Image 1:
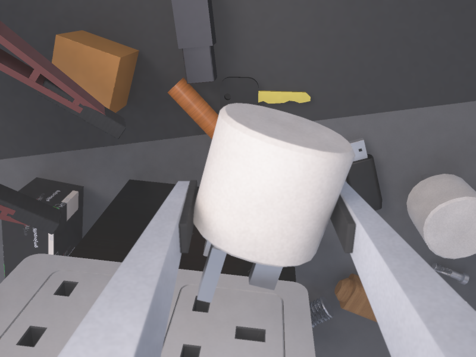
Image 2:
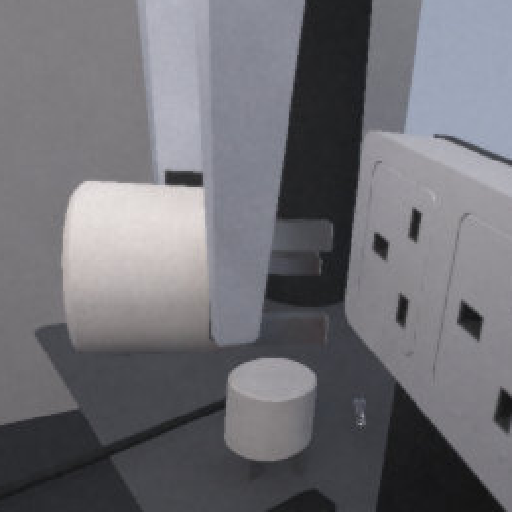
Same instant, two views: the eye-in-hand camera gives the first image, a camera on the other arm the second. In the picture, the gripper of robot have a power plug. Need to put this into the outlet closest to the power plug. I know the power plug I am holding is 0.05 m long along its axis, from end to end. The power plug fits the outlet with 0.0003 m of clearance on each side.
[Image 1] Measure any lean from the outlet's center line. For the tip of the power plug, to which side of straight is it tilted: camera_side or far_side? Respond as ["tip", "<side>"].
["tip", "camera_side"]
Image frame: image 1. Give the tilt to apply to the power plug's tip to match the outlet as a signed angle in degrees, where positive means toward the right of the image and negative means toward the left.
+11°
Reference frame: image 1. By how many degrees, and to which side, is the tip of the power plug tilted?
11° to the left
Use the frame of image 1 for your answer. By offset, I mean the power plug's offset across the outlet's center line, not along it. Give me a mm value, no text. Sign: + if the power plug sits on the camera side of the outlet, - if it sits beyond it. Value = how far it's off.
-4
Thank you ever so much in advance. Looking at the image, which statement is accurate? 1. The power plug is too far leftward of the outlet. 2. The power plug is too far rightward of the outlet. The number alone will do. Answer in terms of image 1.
2
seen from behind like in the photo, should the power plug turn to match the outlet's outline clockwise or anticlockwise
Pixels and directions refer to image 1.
clockwise
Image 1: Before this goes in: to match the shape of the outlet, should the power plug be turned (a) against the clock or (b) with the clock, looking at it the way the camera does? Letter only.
b
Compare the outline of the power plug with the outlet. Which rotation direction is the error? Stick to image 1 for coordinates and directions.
Counterclockwise
